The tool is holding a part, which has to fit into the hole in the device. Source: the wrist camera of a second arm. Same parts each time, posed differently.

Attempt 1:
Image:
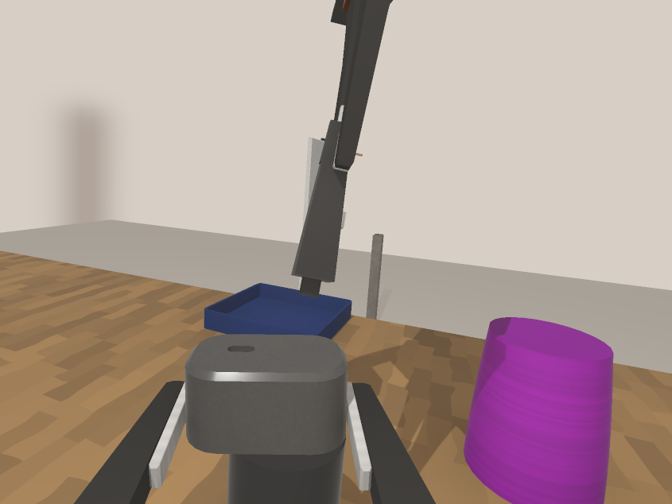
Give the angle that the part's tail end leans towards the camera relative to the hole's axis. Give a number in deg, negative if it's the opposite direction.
-17.9

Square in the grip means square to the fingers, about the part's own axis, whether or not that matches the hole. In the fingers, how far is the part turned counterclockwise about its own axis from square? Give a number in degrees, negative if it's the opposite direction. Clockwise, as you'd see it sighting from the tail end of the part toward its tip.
0.0

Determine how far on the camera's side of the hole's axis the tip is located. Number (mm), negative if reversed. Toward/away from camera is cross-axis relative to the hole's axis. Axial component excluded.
-26.2

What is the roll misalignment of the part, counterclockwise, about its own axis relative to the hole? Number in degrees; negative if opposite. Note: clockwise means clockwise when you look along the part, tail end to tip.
3.6
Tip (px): (308, 296)
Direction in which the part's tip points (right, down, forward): [-0.20, 0.96, -0.19]

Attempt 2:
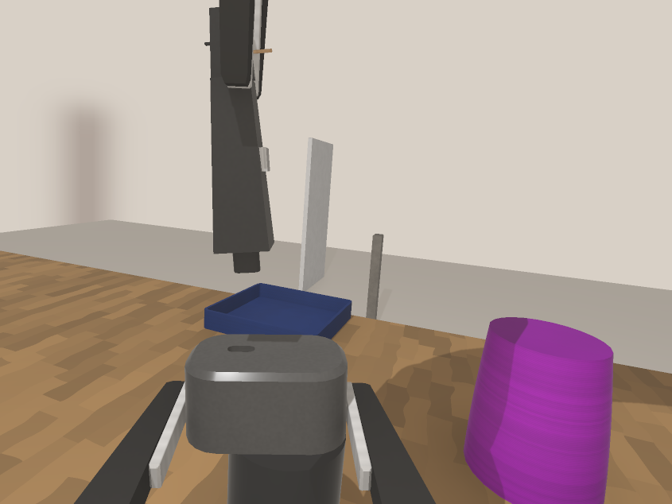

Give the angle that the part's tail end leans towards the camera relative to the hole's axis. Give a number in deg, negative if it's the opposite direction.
-1.1

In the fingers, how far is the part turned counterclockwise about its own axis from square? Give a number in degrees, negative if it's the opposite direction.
0.0

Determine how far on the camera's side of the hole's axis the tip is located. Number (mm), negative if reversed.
0.2

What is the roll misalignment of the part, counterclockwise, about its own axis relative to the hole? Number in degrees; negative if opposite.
-3.0
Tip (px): (247, 271)
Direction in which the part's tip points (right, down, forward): [0.06, 0.99, 0.11]

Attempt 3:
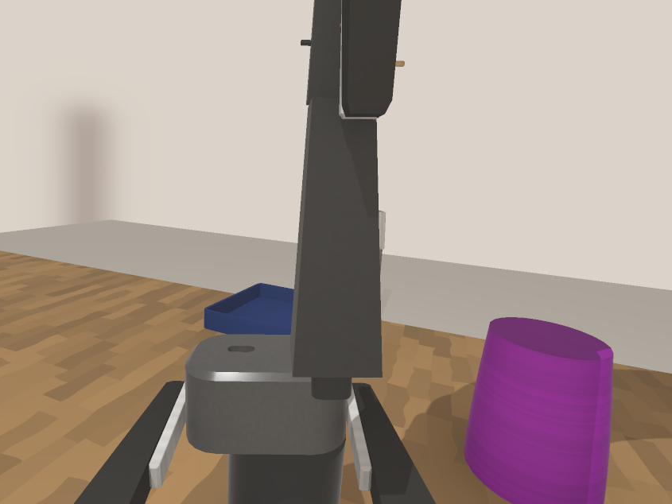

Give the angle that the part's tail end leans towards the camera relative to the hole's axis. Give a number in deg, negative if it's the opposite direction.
-1.7

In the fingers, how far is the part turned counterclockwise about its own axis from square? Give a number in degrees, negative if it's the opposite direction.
0.0

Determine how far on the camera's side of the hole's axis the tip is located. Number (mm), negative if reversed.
31.6

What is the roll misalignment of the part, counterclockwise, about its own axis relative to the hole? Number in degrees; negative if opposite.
2.0
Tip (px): (330, 394)
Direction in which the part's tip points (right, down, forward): [-0.02, 1.00, 0.09]

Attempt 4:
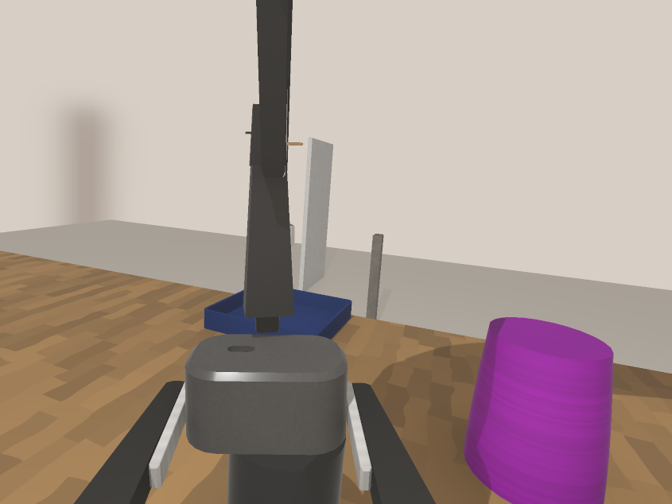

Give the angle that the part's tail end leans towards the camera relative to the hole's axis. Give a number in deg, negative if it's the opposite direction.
-2.0

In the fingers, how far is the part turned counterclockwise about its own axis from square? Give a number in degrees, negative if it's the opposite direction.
10.8

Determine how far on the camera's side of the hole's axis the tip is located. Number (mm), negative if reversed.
-9.0

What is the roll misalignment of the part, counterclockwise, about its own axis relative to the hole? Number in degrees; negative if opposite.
9.6
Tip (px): (267, 330)
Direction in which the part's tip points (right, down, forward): [-0.01, 1.00, 0.08]

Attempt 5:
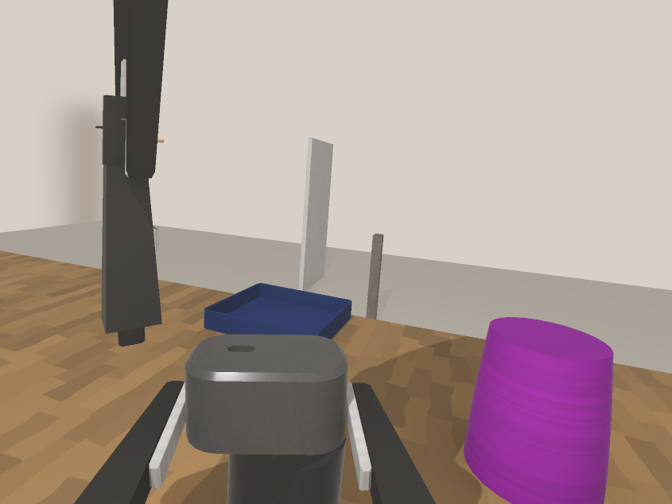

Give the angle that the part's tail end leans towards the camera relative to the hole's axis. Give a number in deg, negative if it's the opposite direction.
0.0

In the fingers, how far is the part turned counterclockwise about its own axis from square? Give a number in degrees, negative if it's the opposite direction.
0.0

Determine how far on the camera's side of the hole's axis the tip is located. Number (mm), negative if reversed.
-8.5

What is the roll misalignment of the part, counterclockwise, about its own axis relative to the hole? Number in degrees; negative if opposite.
29.7
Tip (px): (131, 342)
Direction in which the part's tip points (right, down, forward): [-0.01, 0.99, 0.12]

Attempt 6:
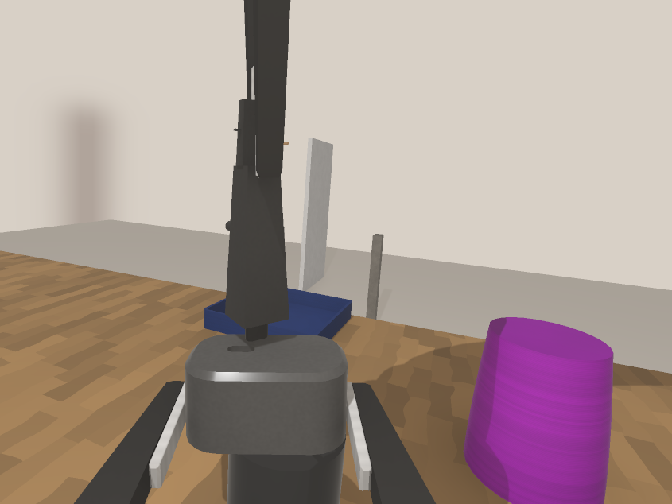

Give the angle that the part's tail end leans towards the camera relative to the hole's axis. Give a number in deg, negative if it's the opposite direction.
0.0

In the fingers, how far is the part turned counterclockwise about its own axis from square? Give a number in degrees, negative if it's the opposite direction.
21.5

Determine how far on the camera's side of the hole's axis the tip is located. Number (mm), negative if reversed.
-5.1

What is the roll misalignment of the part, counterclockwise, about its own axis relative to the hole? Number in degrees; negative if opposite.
32.4
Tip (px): (256, 337)
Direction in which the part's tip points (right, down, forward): [-0.01, 0.99, 0.12]

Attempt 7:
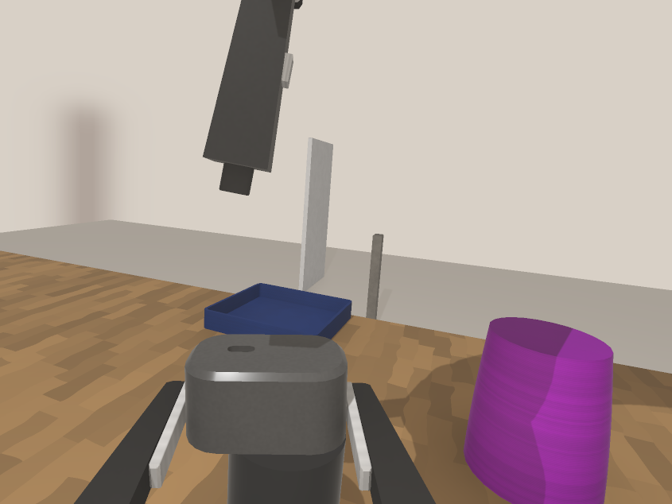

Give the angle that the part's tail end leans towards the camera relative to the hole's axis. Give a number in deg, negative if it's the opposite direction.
-1.6

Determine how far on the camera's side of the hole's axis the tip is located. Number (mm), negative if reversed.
9.7

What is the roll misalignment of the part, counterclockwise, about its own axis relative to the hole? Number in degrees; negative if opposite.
-0.8
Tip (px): (234, 192)
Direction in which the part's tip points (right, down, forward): [-0.19, 0.98, 0.06]
